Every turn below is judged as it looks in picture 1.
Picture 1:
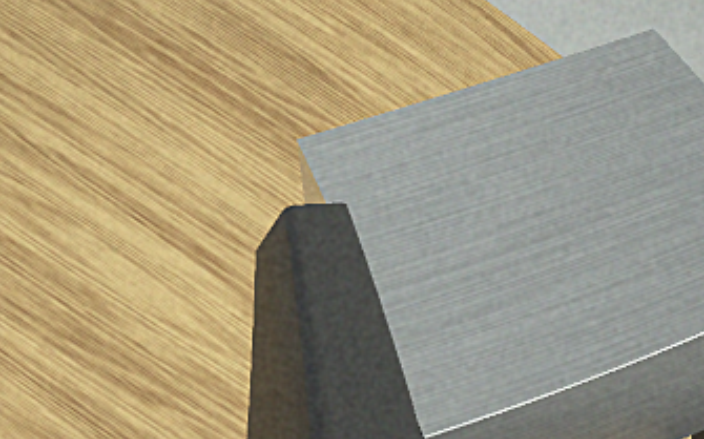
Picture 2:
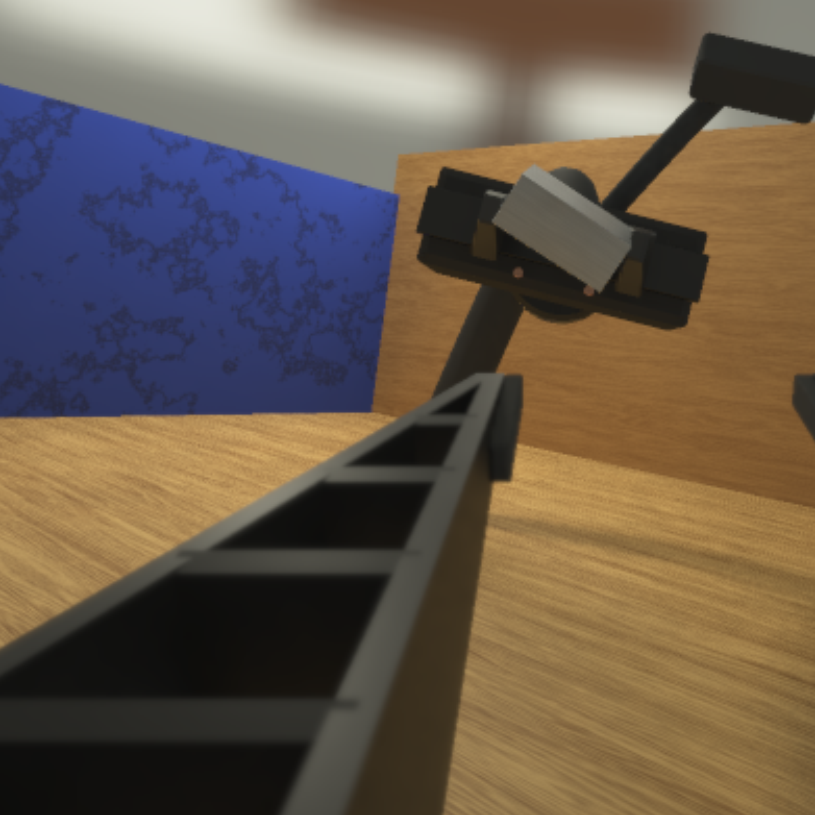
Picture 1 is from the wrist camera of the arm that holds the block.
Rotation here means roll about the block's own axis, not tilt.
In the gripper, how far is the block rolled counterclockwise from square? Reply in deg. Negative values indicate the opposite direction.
20
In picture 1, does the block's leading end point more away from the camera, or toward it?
Away
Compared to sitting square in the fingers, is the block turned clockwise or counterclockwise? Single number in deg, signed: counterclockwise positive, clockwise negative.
20
